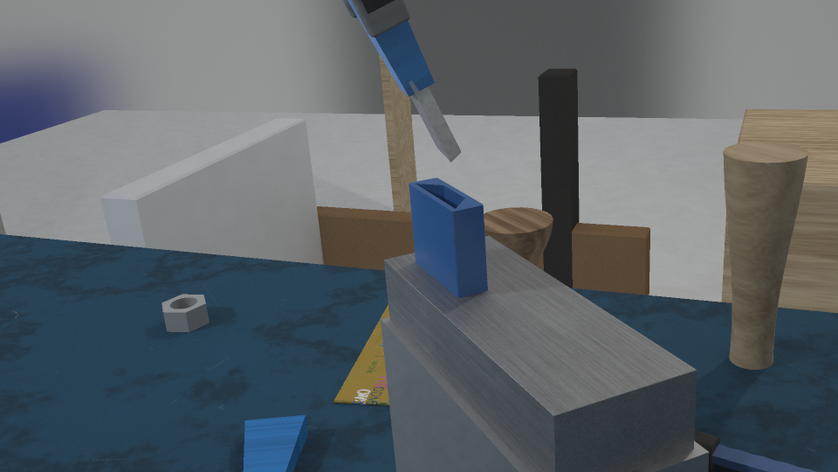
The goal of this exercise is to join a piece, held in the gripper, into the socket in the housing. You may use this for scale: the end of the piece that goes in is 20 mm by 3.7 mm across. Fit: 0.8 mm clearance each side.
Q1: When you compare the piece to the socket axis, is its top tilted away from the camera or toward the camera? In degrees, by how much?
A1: 1° away
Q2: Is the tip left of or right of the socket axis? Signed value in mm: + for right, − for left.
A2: 2
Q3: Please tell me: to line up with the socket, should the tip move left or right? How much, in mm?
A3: 2 mm left
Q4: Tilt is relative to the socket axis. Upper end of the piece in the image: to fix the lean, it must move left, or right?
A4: right
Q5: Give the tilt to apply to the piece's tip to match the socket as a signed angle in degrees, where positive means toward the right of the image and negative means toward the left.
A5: -23°
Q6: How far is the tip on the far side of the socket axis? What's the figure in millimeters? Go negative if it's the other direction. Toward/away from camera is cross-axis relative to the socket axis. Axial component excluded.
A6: -1
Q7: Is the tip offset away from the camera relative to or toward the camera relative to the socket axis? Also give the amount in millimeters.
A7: 1 mm toward
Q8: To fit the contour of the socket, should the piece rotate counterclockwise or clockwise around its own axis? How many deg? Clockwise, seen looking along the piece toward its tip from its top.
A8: 14° counterclockwise
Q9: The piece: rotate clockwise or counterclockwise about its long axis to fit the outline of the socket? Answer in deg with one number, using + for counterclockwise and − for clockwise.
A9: 14
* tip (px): (450, 151)
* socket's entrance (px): (444, 193)
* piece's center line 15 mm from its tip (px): (422, 96)
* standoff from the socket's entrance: 11 mm
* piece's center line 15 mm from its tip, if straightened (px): (446, 90)
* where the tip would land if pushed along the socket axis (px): (453, 193)
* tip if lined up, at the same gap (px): (441, 151)
